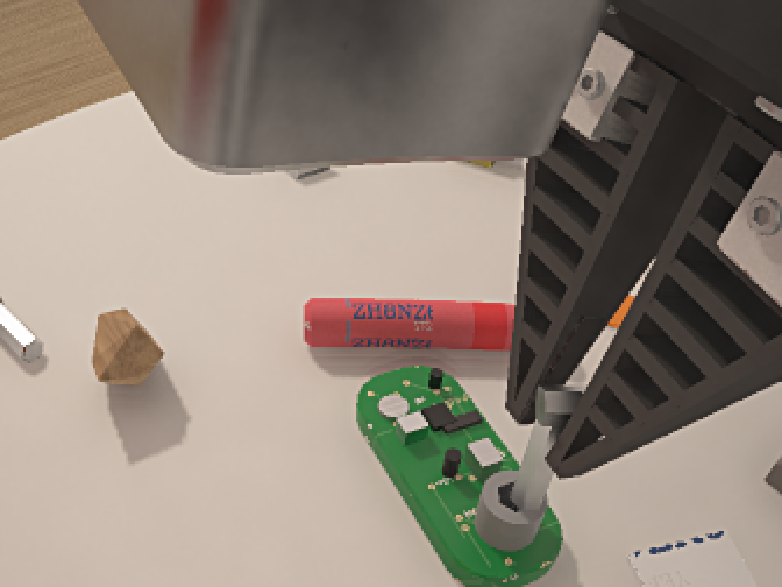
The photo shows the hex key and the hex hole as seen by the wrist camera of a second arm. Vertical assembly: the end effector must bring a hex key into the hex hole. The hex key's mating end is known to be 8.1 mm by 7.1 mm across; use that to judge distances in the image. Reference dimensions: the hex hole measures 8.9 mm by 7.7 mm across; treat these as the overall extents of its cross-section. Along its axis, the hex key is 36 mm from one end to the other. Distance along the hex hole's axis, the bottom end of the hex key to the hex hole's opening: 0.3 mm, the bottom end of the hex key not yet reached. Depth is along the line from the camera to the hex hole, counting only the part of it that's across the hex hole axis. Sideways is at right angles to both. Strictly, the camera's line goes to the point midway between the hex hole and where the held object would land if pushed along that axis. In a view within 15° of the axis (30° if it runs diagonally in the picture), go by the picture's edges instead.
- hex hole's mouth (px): (515, 496)
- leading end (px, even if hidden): (526, 498)
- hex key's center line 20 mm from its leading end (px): (546, 444)
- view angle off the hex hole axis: 39 degrees
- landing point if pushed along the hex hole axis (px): (526, 499)

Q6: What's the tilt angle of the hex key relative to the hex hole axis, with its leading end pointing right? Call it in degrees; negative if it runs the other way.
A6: 0

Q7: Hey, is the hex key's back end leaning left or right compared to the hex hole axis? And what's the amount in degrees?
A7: 0 degrees

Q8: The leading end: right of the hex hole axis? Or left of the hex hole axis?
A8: right

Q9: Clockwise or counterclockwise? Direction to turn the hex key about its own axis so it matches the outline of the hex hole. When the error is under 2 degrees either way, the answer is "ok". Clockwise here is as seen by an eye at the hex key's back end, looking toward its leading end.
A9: counterclockwise

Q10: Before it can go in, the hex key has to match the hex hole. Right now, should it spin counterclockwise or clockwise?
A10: counterclockwise

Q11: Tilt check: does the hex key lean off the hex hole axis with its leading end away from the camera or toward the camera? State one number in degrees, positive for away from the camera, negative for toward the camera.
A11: 3

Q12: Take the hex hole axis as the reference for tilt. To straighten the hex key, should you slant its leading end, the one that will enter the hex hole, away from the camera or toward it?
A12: toward
